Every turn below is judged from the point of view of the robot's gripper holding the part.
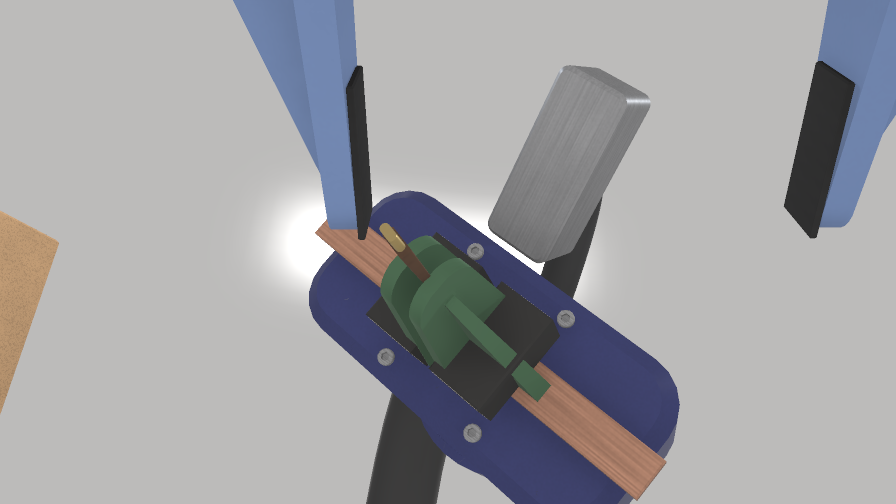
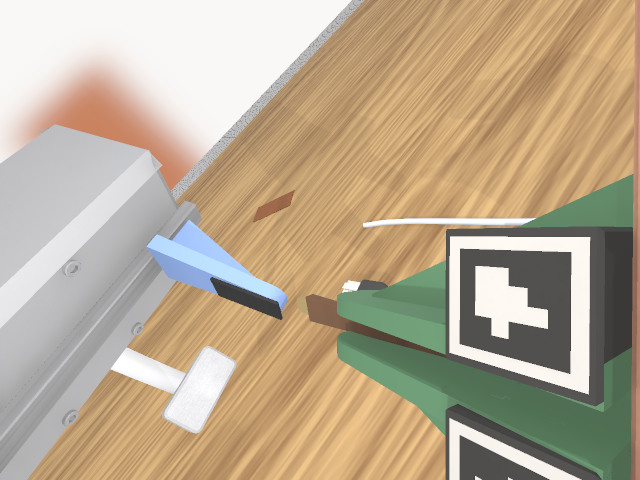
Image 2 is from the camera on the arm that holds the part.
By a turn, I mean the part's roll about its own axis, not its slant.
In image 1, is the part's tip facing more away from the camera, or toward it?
toward
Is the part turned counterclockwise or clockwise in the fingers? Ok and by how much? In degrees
counterclockwise, 12 degrees
